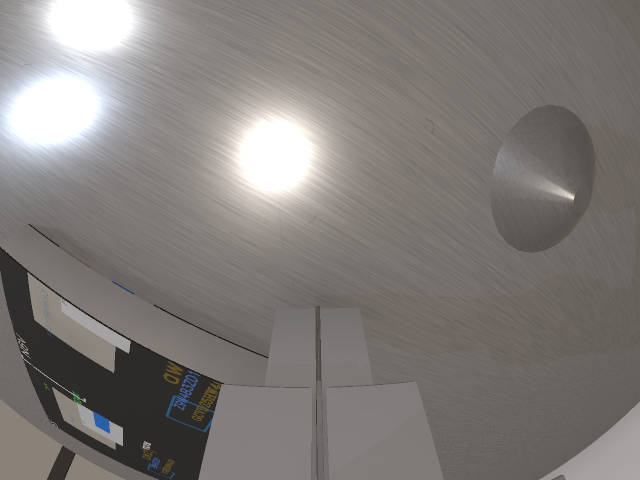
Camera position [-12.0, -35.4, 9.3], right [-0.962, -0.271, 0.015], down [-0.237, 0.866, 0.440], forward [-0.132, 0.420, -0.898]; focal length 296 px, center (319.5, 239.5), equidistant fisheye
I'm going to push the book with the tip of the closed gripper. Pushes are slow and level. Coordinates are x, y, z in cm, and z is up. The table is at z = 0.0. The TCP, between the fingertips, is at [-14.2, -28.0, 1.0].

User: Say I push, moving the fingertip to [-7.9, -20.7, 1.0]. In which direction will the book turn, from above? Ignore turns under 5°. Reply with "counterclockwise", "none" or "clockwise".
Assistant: none

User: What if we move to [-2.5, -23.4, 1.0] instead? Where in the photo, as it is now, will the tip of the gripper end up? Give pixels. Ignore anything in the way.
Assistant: [76, 327]

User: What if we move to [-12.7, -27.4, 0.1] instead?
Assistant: [278, 314]

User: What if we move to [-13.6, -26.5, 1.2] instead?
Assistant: [294, 353]
